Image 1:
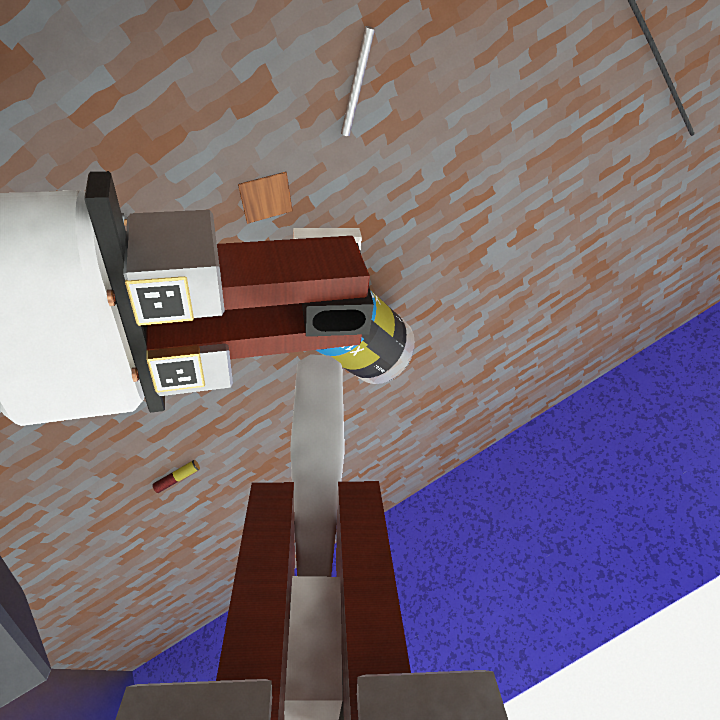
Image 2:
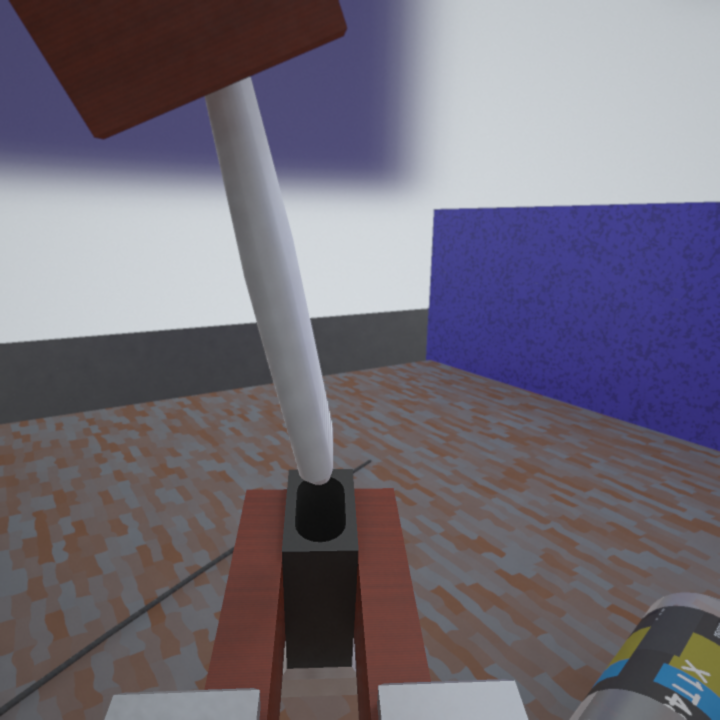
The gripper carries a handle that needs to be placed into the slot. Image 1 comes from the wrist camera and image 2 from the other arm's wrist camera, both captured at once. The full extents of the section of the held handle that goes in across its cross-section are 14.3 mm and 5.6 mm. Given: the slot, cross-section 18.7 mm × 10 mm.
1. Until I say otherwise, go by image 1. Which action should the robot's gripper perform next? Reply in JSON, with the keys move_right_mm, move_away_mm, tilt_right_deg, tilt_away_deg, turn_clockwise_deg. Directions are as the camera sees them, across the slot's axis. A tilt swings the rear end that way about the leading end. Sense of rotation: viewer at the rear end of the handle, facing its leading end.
{"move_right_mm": 8.4, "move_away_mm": 1.5, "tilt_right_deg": 5, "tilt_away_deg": 11, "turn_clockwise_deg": -1}

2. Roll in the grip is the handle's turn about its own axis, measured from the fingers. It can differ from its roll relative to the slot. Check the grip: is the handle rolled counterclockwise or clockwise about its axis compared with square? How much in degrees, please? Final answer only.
3° clockwise
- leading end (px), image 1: [319, 359]
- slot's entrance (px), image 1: [339, 320]
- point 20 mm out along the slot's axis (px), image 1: [347, 363]
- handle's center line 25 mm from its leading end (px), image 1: [318, 412]
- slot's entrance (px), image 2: [320, 506]
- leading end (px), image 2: [320, 465]
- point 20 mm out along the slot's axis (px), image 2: [321, 426]
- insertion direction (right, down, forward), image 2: [-0.04, 0.87, 0.48]
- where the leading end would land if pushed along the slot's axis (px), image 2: [320, 539]
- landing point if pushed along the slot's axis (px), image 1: [314, 321]
